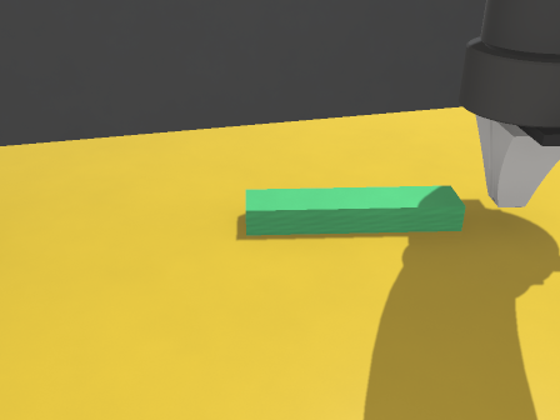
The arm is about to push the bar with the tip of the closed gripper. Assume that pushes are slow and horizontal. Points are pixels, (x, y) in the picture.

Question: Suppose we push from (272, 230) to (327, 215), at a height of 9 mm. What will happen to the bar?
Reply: It slides, and turns clockwise by about 15° (seen from above).
